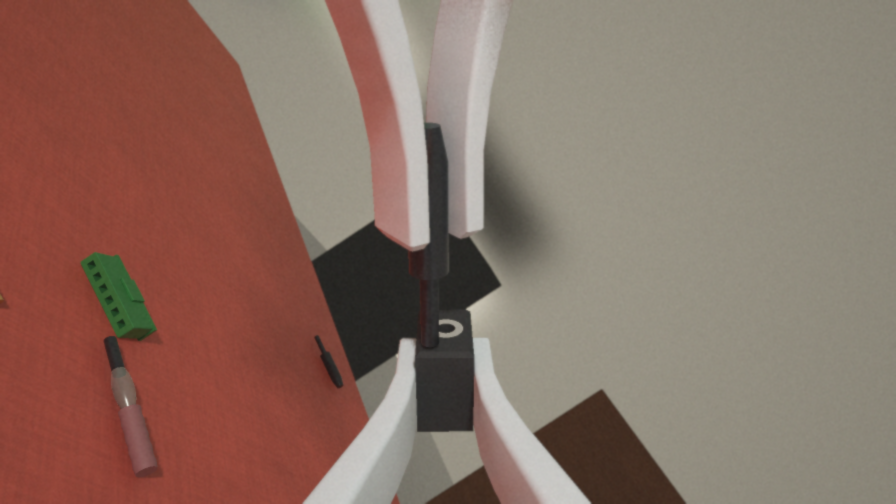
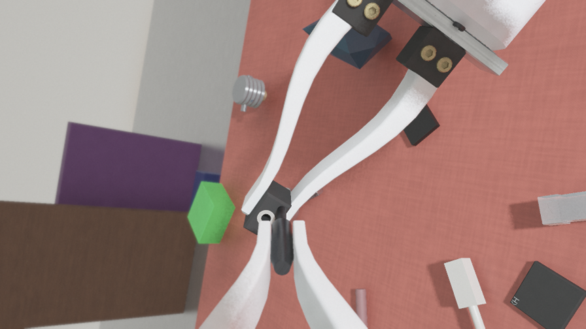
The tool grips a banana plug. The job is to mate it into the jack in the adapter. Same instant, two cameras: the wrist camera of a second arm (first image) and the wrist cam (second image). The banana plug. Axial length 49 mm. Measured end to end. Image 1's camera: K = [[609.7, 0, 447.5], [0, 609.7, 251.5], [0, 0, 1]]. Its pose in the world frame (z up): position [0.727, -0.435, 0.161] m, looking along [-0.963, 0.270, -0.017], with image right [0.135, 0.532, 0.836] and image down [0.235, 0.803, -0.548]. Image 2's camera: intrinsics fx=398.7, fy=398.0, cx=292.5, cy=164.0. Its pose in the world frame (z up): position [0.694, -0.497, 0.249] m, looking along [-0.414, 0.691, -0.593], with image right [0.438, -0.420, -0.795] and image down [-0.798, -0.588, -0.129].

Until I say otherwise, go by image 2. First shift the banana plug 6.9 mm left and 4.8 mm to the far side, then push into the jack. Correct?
Yes. It's already straight, so go ahead.
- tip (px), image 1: [430, 344]
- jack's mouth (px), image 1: [445, 328]
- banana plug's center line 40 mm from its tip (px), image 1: [427, 169]
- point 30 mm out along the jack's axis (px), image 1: [445, 206]
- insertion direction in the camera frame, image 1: [0.00, 0.91, 0.40]
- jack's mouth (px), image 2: [266, 218]
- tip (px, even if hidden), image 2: [281, 209]
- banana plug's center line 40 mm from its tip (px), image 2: [282, 255]
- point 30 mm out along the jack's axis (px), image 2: [263, 251]
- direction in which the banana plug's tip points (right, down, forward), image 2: [-0.03, -0.29, 0.96]
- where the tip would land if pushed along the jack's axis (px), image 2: [281, 209]
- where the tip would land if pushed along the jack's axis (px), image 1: [430, 346]
